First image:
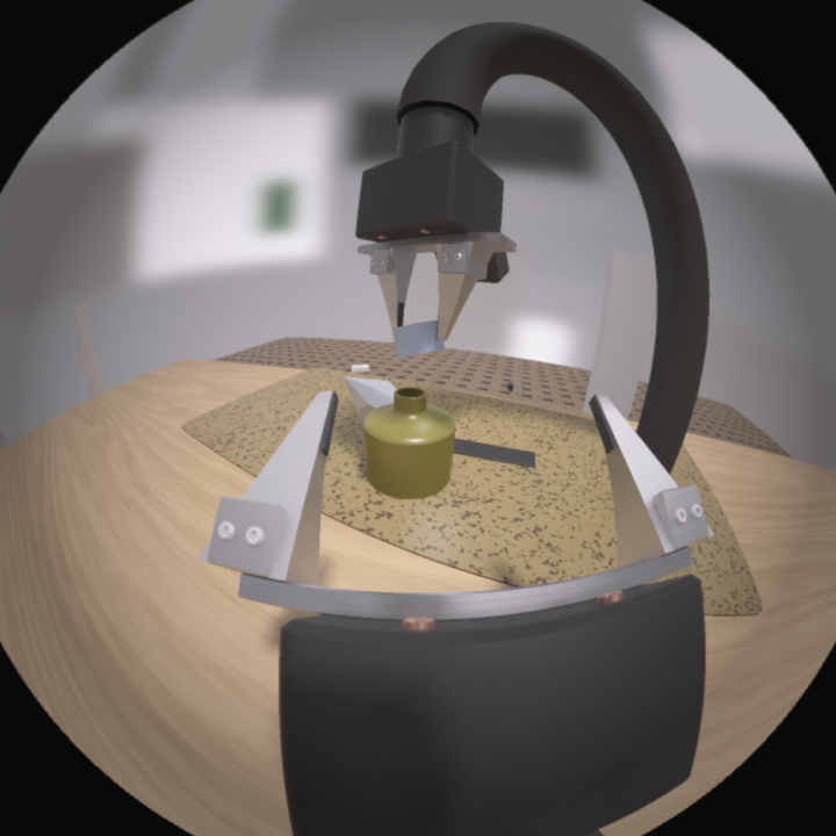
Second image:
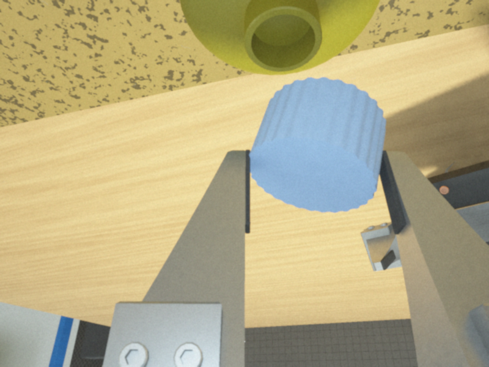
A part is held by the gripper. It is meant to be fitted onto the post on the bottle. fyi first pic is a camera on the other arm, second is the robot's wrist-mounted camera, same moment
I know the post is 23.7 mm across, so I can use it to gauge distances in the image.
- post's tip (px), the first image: (410, 392)
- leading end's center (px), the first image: (421, 352)
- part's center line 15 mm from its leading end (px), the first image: (416, 330)
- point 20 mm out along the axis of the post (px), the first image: (411, 364)
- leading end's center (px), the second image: (323, 123)
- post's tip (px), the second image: (282, 43)
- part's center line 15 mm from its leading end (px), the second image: (311, 168)
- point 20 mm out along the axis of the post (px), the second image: (286, 91)
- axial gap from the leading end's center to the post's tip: 30.2 mm
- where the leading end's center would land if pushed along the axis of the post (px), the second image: (313, 46)
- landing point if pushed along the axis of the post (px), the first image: (419, 396)
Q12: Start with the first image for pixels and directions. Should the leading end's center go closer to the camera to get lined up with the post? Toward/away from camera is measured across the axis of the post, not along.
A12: no
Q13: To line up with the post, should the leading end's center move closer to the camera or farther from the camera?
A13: farther
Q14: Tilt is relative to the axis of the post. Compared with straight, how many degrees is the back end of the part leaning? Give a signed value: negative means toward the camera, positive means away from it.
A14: +11.9°
